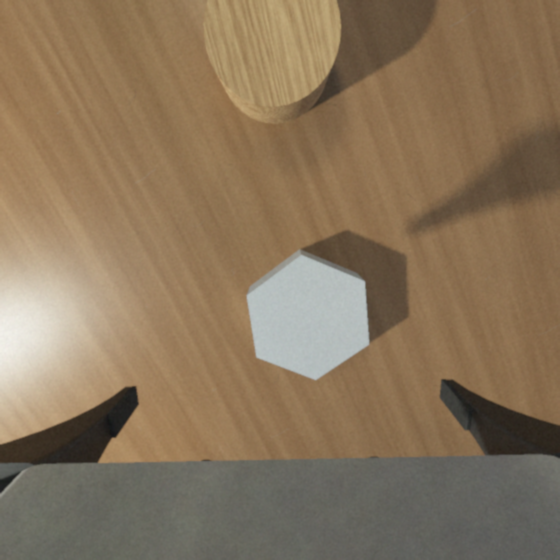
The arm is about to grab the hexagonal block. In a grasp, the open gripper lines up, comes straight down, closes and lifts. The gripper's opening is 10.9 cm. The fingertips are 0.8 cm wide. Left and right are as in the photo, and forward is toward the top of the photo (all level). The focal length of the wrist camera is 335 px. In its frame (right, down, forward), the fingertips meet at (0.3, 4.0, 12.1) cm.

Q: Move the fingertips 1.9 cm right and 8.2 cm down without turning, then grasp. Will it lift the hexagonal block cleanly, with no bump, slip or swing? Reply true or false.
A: true

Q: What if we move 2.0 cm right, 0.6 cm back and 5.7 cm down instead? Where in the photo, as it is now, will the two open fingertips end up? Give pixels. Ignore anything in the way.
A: (220, 342) and (427, 337)

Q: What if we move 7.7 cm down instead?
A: (193, 319) and (379, 314)
